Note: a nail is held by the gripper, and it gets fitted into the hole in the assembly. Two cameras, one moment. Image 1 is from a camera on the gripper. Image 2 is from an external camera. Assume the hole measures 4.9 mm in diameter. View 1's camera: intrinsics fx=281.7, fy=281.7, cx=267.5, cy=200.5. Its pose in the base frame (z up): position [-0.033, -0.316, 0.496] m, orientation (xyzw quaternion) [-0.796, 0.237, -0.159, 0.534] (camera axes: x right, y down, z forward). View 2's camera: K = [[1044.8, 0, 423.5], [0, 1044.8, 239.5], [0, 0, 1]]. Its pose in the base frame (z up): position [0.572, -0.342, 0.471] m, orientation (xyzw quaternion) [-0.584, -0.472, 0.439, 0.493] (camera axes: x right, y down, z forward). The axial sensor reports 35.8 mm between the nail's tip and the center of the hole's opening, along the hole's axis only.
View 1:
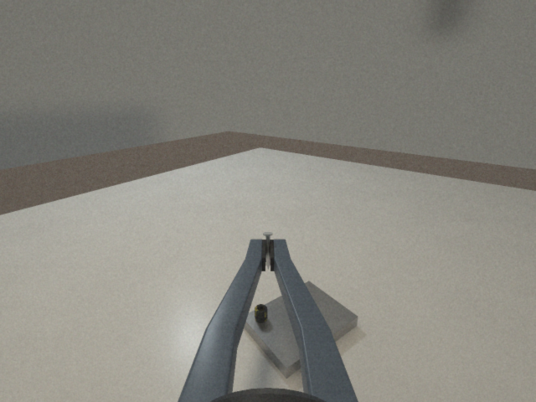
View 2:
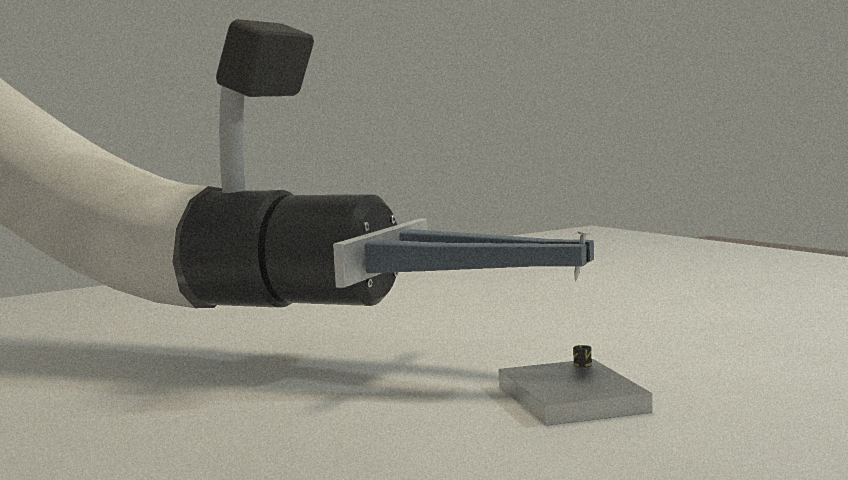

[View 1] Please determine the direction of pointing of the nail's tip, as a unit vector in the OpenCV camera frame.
[0.01, 0.98, 0.19]
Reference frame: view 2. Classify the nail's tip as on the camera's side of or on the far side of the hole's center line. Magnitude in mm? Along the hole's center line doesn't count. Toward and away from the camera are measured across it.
5 mm to the camera's side
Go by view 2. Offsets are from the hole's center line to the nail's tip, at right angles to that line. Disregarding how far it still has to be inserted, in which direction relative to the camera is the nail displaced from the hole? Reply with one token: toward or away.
toward
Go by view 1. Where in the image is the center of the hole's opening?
[260, 308]
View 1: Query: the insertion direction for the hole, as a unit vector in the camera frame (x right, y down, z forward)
[0.00, 0.93, 0.38]
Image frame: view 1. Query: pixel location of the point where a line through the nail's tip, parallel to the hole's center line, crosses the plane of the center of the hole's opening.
[268, 309]
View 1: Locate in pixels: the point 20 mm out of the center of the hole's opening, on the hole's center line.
[260, 286]
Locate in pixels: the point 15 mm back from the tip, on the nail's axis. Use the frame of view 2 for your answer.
[580, 253]
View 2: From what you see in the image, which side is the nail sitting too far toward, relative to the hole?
The left
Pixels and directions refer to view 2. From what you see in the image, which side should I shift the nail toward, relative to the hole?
The right
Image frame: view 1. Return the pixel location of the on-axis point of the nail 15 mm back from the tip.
[268, 249]
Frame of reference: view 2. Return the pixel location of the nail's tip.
[575, 281]
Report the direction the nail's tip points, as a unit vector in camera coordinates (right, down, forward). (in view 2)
[-0.14, 0.97, 0.19]
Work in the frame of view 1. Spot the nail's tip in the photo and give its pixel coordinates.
[268, 269]
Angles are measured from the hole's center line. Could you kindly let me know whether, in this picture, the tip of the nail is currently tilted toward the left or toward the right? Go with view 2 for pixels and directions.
The tip is tilted toward the left.
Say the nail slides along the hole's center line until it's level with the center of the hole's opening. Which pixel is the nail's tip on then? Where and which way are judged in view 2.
[577, 349]
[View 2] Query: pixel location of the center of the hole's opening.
[582, 346]
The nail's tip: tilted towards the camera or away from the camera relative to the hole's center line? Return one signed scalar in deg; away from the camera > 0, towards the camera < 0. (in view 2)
2
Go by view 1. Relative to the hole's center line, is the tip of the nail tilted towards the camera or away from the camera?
towards
